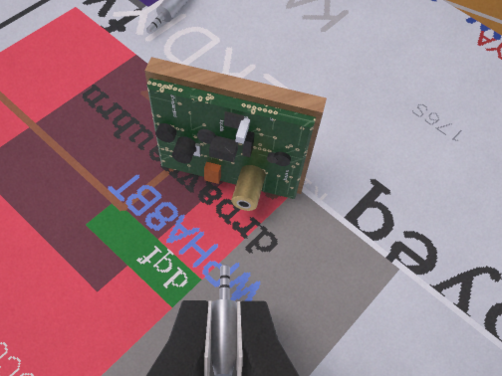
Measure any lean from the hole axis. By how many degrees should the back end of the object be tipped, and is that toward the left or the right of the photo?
15°, toward the left.
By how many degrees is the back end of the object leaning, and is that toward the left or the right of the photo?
15°, toward the right.
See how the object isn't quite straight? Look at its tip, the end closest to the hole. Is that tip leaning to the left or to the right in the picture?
Left
